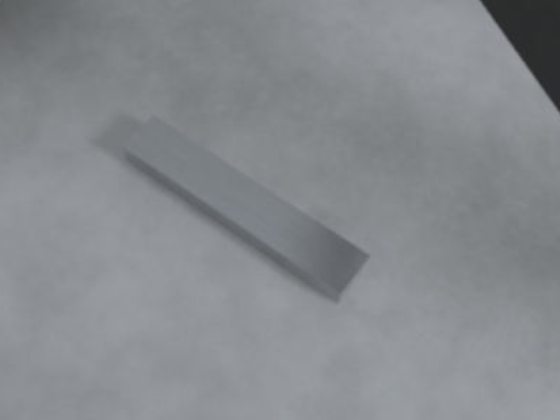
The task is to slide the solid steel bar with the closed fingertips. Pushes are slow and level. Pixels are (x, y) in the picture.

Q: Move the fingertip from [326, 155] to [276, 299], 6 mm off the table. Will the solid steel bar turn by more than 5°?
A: Yes
